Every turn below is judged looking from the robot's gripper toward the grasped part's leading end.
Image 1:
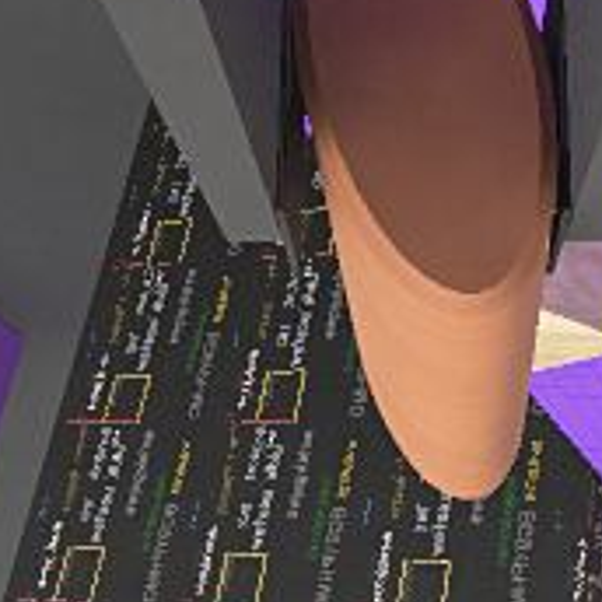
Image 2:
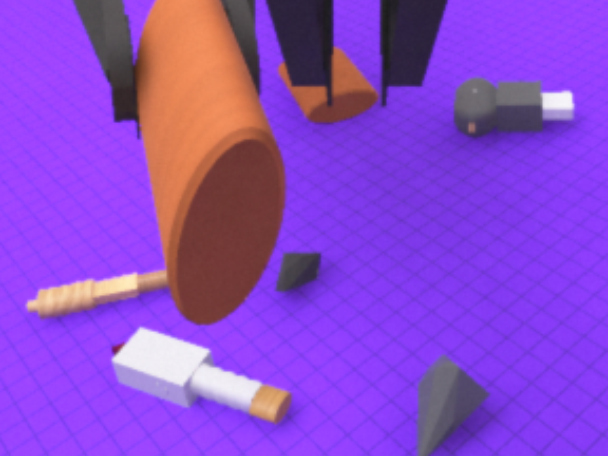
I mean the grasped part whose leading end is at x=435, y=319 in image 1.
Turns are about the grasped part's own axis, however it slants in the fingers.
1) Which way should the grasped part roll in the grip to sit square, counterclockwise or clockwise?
Clockwise
